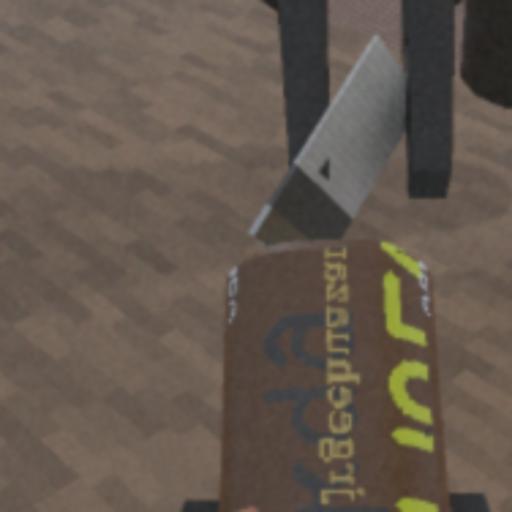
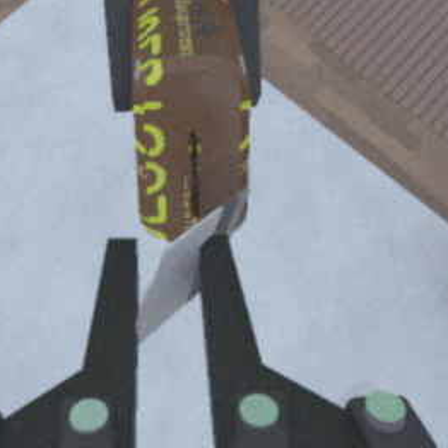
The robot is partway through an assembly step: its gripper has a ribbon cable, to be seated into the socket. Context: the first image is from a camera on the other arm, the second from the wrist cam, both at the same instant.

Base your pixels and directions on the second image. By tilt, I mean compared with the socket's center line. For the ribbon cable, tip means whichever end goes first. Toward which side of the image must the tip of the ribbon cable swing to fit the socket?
Left
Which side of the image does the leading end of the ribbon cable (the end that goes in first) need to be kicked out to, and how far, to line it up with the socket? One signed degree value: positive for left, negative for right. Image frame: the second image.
31°
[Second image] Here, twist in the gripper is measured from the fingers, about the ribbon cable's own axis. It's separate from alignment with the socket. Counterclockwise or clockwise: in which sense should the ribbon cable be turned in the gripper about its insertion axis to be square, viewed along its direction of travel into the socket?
Counterclockwise
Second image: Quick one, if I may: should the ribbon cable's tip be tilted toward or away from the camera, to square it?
Toward
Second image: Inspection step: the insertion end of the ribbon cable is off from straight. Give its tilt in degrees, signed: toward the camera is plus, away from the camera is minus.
-24°
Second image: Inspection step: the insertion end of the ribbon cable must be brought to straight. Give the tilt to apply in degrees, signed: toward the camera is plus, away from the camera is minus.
24°
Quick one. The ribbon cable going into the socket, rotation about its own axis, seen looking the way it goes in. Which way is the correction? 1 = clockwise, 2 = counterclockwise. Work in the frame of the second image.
2
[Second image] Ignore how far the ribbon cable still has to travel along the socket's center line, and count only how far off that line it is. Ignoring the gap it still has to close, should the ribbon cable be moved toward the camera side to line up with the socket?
Yes
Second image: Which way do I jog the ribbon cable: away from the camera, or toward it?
toward
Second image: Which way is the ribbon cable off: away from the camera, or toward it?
away
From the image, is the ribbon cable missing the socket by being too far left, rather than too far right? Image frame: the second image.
No
